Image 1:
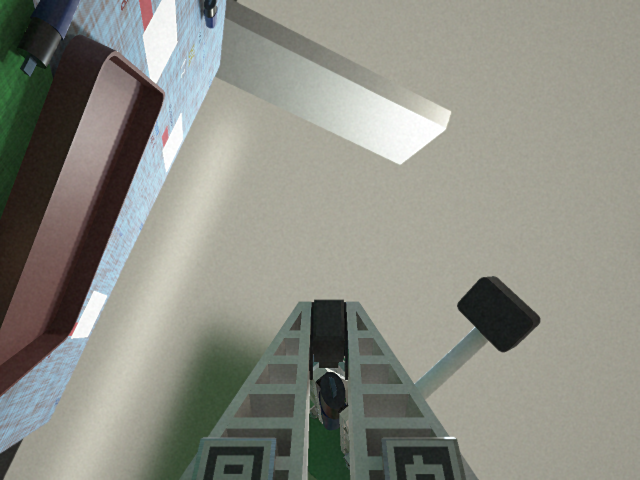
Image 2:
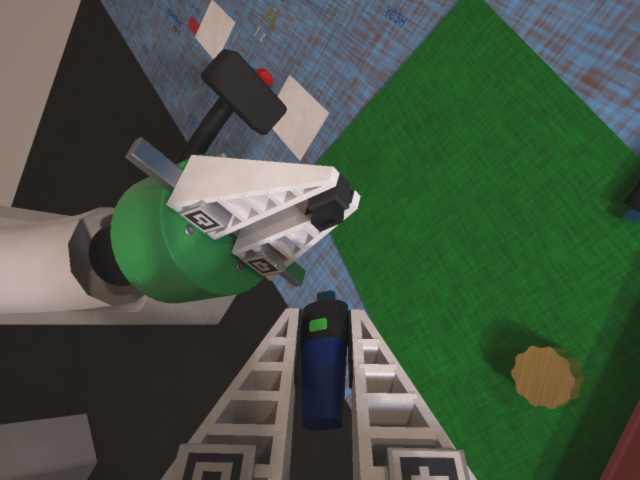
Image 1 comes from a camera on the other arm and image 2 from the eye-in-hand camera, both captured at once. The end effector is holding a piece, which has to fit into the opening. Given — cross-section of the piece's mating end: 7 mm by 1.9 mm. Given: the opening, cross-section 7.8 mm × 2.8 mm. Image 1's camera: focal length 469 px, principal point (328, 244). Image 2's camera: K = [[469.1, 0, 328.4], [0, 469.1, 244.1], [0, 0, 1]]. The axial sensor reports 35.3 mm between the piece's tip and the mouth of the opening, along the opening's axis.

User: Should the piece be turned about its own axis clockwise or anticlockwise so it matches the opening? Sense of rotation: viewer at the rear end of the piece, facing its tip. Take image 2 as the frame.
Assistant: Anticlockwise

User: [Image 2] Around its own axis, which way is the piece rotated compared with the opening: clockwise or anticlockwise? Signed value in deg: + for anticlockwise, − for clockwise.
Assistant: -12.8

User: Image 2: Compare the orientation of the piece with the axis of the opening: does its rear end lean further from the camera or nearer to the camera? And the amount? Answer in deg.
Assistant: Nearer, 1.1°

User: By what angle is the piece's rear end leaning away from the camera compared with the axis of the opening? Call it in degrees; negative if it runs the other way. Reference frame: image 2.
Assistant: -1.1

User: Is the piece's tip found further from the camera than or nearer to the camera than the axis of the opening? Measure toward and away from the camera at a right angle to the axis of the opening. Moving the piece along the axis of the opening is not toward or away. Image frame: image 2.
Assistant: Nearer

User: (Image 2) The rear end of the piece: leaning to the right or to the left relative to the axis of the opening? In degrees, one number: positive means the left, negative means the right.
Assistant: -2.4

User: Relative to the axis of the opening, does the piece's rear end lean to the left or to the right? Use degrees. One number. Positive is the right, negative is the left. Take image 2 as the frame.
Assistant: 2.4

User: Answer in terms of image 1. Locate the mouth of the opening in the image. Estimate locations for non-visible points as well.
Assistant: (328, 352)

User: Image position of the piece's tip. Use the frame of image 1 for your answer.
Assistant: (333, 384)

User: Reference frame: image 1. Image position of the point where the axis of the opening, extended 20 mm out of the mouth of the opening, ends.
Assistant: (328, 376)

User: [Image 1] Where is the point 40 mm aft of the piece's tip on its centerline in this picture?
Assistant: (331, 414)

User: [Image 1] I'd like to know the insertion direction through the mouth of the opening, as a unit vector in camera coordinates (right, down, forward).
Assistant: [0.00, -0.63, -0.77]

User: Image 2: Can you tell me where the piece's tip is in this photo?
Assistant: (325, 292)

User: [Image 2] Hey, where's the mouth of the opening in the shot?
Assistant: (326, 223)

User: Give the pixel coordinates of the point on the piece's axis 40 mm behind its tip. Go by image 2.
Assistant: (322, 405)

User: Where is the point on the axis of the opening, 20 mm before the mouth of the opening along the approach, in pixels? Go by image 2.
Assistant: (323, 263)

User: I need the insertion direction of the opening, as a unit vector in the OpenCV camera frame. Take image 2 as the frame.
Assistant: [0.06, -0.78, 0.63]

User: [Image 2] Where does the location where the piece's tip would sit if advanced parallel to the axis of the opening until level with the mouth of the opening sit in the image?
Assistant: (330, 217)

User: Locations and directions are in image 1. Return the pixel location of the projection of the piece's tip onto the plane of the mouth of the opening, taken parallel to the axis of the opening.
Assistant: (333, 344)

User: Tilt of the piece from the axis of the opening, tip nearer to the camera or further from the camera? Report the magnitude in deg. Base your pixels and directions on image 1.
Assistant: Nearer, 2.5°

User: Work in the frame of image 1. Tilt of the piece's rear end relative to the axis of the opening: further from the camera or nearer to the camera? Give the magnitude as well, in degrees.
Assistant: Further, 2.5°
